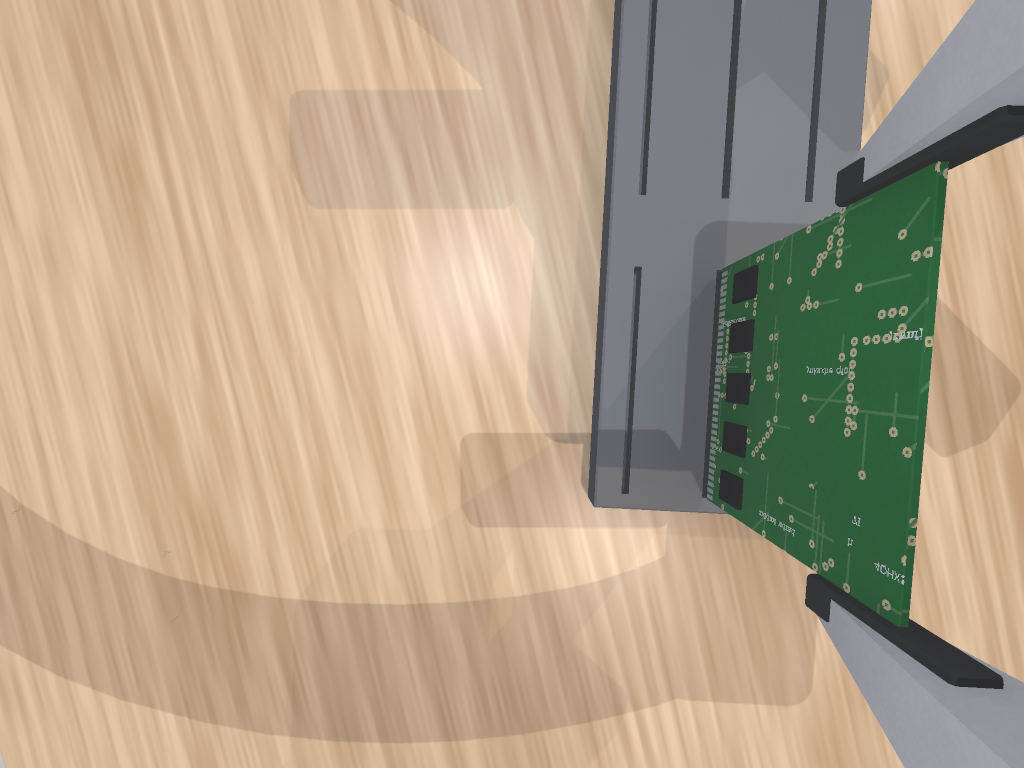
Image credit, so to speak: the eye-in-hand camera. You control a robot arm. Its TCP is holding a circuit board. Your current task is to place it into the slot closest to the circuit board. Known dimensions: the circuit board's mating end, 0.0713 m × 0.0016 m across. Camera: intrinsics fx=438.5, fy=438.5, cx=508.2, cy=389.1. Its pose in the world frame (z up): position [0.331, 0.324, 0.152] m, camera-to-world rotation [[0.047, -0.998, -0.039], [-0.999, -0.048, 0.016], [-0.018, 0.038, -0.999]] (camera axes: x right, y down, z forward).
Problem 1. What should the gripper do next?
It's lined up and straight, so guide it straight in.
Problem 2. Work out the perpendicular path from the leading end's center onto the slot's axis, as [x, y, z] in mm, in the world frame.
[-0.1, -0.1, 0.0]
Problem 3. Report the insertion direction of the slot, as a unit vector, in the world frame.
[0.00, 0.00, -1.00]
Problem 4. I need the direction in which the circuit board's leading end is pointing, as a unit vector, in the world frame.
[0.00, 0.00, -1.00]
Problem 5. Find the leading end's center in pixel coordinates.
[716, 385]
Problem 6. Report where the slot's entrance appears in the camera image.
[713, 385]
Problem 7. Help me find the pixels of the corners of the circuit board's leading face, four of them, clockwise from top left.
[721, 273], [726, 273], [711, 494], [706, 494]
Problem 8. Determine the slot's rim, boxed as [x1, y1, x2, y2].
[702, 272, 724, 496]
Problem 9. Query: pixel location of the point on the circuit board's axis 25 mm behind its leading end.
[762, 388]
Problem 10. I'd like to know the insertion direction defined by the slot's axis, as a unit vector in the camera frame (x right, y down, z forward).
[0.02, -0.04, 1.00]
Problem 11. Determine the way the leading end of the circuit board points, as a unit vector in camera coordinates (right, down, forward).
[0.02, -0.04, 1.00]
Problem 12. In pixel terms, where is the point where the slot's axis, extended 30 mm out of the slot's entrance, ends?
[767, 388]
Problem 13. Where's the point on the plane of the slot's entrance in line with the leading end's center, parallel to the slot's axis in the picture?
[712, 385]
